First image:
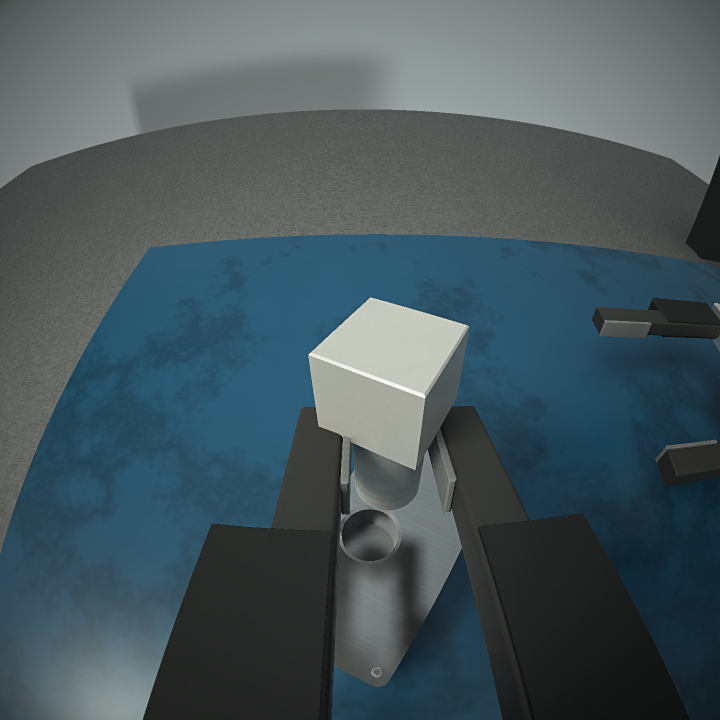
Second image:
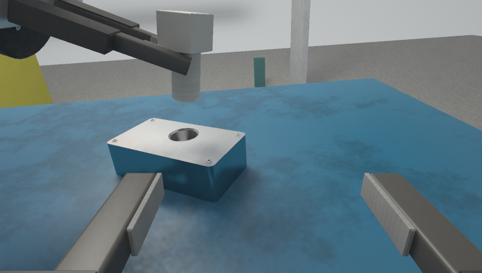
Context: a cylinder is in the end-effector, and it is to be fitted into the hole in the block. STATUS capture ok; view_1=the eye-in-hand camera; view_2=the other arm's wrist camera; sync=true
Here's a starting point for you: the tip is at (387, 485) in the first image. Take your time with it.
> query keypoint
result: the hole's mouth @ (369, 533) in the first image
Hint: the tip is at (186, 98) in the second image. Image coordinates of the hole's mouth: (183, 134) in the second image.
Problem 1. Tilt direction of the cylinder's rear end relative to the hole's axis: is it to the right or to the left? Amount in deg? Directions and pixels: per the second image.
8 deg right
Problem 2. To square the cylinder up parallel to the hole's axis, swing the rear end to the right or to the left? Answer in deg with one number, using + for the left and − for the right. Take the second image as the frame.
+8
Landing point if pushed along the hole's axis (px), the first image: (382, 517)
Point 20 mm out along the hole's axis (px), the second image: (180, 112)
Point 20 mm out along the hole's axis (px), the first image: (371, 517)
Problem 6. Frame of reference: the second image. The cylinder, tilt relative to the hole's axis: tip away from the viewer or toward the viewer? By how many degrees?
0 deg
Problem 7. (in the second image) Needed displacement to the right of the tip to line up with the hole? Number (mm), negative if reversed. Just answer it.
-6
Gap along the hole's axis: 33 mm
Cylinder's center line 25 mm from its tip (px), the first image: (389, 440)
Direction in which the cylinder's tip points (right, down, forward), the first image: [0.03, 0.78, 0.63]
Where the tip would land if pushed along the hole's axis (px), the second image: (191, 136)
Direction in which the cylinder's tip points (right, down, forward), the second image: [-0.08, 0.91, 0.41]
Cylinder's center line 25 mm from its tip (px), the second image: (185, 66)
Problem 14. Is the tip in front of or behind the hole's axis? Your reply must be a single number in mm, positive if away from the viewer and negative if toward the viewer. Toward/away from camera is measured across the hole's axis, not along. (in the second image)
-6
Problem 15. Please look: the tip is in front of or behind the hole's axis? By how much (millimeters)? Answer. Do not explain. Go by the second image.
6 mm in front
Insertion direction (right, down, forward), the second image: [0.05, 0.89, 0.44]
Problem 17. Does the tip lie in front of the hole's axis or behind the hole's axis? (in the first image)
Behind
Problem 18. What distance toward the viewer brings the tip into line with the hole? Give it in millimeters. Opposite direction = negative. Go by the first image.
+7
